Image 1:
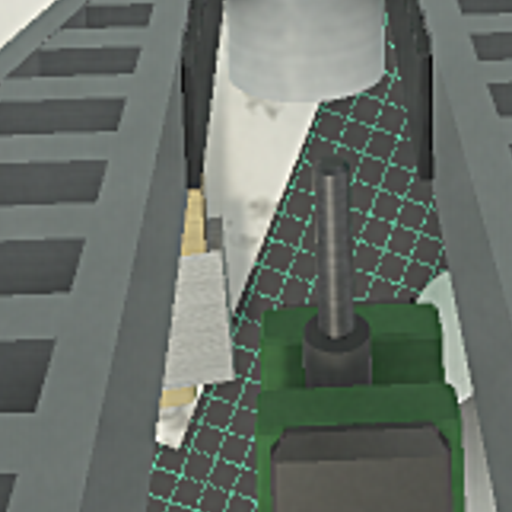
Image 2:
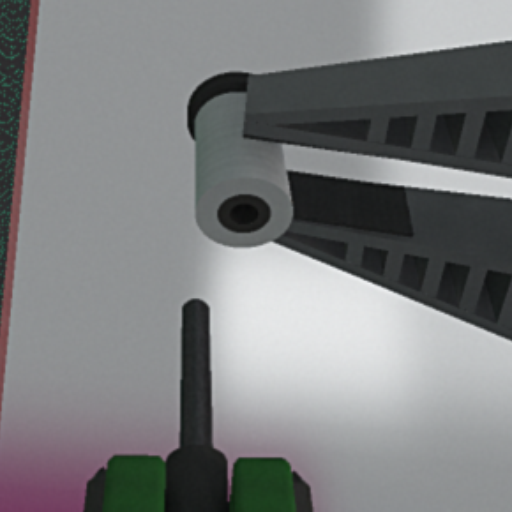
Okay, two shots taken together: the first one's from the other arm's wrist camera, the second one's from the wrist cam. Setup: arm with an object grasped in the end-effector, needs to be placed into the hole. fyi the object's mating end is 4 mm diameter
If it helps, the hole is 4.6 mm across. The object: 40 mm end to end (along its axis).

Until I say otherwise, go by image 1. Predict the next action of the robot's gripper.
Shift the object 2.3 mm left and 7.7 mm to the near side. Then push it straight in.
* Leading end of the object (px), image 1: (331, 161)
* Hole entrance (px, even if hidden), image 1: (306, 68)
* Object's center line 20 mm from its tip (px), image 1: (337, 349)
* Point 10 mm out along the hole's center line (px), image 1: (309, 169)
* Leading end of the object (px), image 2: (195, 304)
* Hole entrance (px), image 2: (244, 213)
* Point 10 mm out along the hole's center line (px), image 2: (249, 274)
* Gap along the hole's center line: 13.0 mm
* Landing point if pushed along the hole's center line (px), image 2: (195, 223)
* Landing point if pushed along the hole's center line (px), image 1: (327, 39)
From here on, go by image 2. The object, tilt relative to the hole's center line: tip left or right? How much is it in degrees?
0°
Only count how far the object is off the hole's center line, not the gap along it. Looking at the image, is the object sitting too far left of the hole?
Yes
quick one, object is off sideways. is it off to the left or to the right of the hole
to the left
